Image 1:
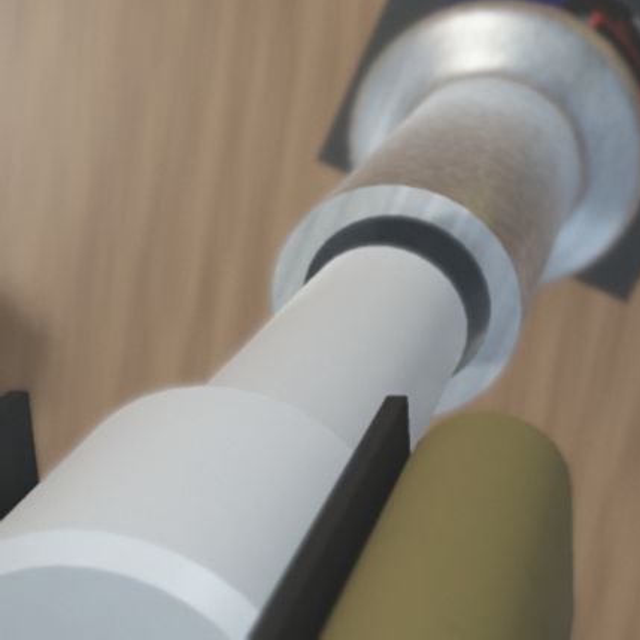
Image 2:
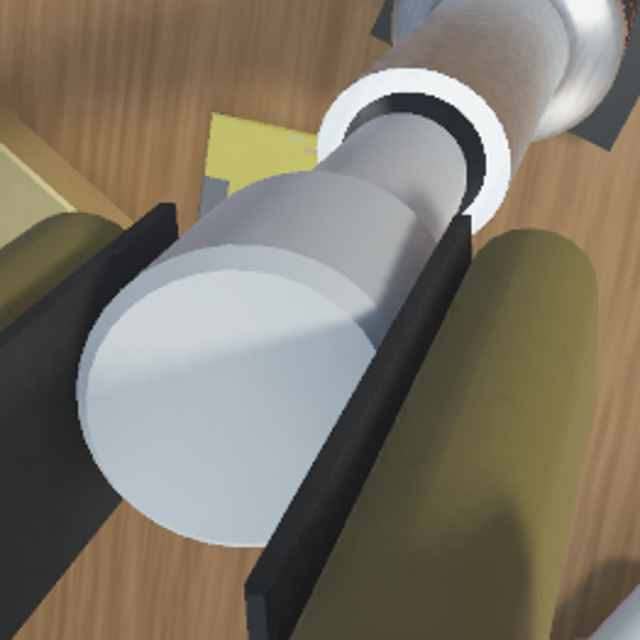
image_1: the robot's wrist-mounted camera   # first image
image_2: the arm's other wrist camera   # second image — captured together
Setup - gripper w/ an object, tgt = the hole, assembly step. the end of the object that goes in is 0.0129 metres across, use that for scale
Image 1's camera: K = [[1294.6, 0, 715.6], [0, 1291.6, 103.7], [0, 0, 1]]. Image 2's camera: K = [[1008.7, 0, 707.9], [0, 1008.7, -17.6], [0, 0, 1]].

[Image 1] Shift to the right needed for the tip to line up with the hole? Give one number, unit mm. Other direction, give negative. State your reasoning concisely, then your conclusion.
Tip at [386, 321], hole at [396, 304]
Gap along the axis ≈ 3.2 mm
Pushed straight in, it lands at [397, 304]
Its miss has a component of 1.1 px to the right
Scale that way ≈ 13.63 px/mm
Offset = 1.1 / 13.63 = 0.1 mm
Answer: -0.1
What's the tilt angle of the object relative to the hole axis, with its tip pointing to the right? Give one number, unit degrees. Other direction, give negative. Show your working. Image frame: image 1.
Tip at [386, 321]
30 mm back along its center line: [186, 602]
If it were straight, that would be at [225, 562]
The difference has a component of 45.3 px to the left
At about 20.55 px/mm, that's 45.3 / 20.55 = 2.2 mm
Its rear end leans asin(2.2 / 30) = 4° that way, so its tip points to the right
Answer: +4
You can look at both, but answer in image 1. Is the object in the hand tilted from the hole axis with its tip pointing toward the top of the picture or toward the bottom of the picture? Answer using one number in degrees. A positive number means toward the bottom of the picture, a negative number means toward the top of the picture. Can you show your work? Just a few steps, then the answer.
Tip at [386, 321]
30 mm back along its center line: [186, 602]
If it were straight, that would be at [225, 562]
The difference has a component of 42.4 px toward the bottom of the picture
At about 18.43 px/mm, that's 42.4 / 18.43 = 2.3 mm
Its rear end leans asin(2.3 / 30) = 4° that way, so its tip points toward the top of the picture
Answer: -4
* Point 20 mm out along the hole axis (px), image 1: [310, 433]
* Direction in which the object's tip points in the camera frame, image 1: [0.08, -0.30, 0.95]
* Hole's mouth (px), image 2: [413, 160]
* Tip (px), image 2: [402, 174]
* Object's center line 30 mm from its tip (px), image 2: [289, 338]
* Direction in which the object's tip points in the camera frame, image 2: [-0.07, -0.15, 0.99]
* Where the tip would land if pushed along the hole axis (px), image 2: [412, 160]
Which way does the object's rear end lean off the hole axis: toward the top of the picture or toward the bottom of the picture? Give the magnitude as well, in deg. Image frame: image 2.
Up, 4 degrees
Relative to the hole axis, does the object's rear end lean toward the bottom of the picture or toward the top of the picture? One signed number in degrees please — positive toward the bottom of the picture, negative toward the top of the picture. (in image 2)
-4
